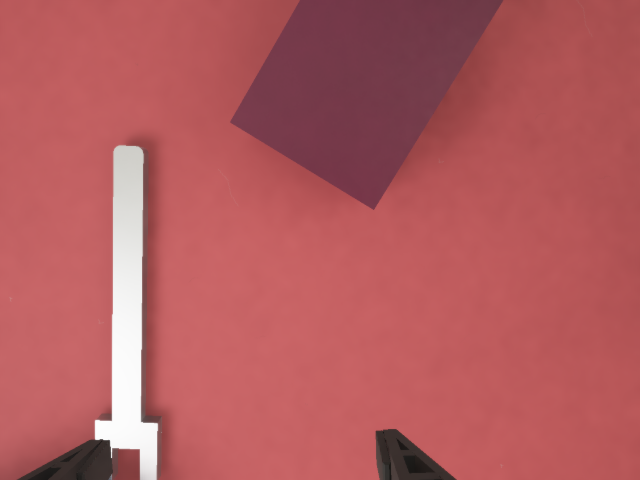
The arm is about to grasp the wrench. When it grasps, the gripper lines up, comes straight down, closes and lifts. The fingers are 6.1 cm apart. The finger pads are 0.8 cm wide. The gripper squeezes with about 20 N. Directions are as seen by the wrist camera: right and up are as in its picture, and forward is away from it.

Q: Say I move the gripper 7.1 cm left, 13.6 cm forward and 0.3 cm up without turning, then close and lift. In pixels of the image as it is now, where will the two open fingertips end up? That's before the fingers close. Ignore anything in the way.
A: (71, 338) and (198, 334)

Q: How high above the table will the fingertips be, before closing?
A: 0.5 cm

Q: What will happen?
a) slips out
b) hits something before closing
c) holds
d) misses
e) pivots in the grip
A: c

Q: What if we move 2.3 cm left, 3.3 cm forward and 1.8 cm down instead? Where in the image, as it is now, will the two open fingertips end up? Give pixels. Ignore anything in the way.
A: (76, 474) and (286, 467)

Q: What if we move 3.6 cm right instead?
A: (266, 455) and (530, 446)
